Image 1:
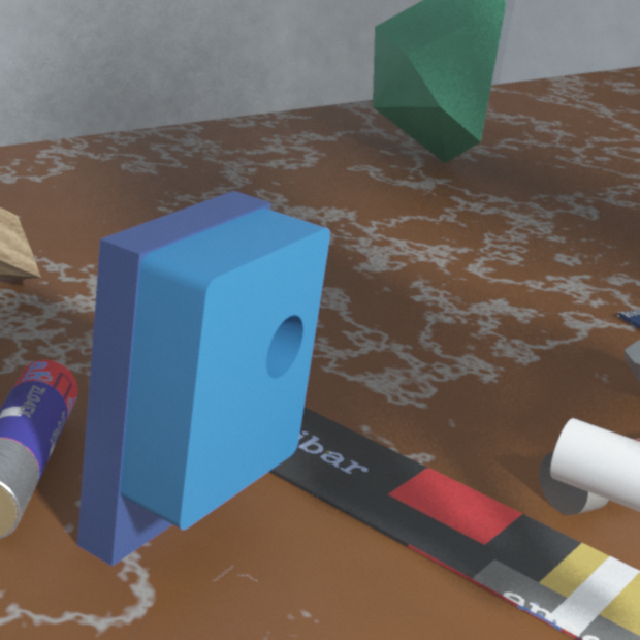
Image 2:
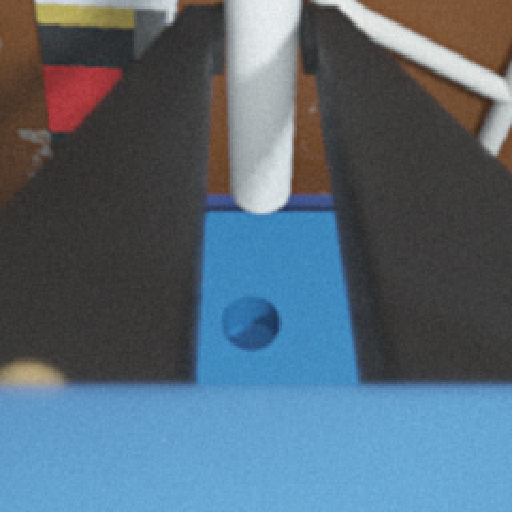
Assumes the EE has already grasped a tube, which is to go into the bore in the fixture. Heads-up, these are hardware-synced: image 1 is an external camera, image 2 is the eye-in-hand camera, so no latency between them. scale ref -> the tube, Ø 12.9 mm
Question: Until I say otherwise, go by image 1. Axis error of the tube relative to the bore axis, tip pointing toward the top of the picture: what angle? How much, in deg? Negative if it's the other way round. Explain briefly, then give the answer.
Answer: Tip at (563, 448)
10 mm back along its center line: (613, 466)
If it were straight, that would be at (612, 468)
The difference has a component of 1.5 px toward the top of the picture
At about 4.99 px/mm, that's 1.5 / 4.99 = 0.3 mm
Its rear end leans asin(0.3 / 10) = 2° that way, so its tip points toward the bottom of the picture
So: -2
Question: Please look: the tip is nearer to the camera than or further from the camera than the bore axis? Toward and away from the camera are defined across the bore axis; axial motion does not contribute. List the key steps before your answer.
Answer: Image 1: tip at (563, 448), bore at (285, 346)
Image 2: tip at (260, 187), bore at (251, 322)
Let g be the gap along the axis, d the offset away from image 1's camera, and s the offset downward in image 1
s ≈ -2.1 mm
In image 1 it looks 59.9 mm out along the axis: 0.9 g + 0.43 d = 59.9
In image 2 it looks 1.5 mm across the axis (right is positive): -0.89 d + 0.46 s = 1.5
Solving: g = 67.9 mm, d = -2.8 mm
So: nearer
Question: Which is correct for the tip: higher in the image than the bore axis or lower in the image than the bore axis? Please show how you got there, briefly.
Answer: Tip at (563, 448), bore at (285, 346)
Gap along the axis ≈ 67.8 mm
Pushed straight in, it lands at (283, 336)
Its miss has a component of 8.7 px toward the top of the picture
Scale that way ≈ 4.16 px/mm
Offset = 8.7 / 4.16 = 2.1 mm
So: higher
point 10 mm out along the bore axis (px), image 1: (320, 361)
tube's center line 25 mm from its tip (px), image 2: (261, 116)
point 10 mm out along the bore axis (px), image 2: (251, 304)
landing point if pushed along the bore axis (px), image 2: (256, 333)
